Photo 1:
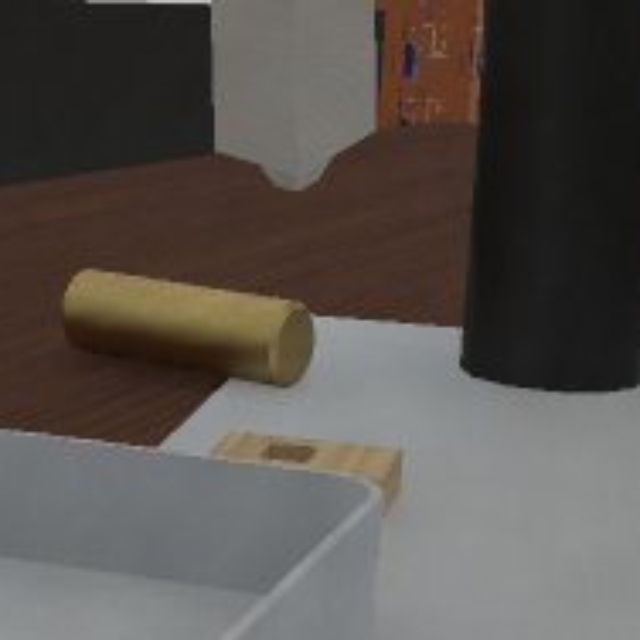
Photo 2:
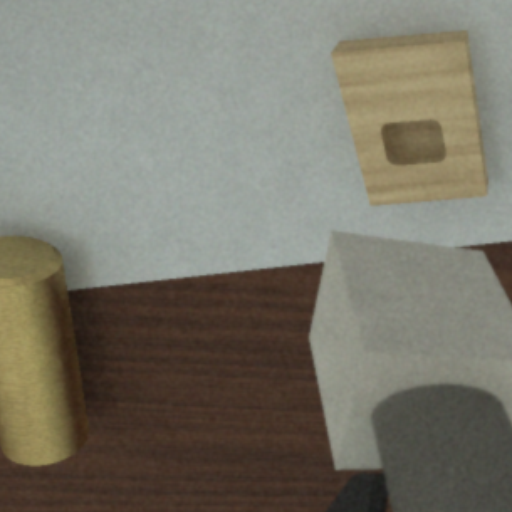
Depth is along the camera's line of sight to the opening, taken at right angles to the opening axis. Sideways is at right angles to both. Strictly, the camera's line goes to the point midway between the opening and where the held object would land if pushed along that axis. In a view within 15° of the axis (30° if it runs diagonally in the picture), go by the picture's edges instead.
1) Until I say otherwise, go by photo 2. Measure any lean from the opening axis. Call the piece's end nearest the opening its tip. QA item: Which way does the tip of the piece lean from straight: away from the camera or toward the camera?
The tip leans 8° away from the camera.

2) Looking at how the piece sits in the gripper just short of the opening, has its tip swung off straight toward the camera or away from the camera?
Its tip has swung 8° away from the camera.

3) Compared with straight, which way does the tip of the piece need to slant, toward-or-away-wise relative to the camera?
Toward the camera

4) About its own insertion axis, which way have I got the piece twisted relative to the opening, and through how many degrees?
Clockwise, through 25 degrees.

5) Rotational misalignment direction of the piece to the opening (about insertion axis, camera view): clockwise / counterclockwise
clockwise

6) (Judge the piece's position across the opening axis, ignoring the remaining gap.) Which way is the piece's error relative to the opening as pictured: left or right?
Right

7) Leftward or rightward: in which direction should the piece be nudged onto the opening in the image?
Leftward

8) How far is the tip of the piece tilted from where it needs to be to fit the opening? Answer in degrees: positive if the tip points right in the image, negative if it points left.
-17°

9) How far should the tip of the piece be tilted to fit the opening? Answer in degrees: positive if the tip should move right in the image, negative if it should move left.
+17°

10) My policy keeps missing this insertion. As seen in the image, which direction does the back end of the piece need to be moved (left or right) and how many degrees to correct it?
Left, 17 degrees
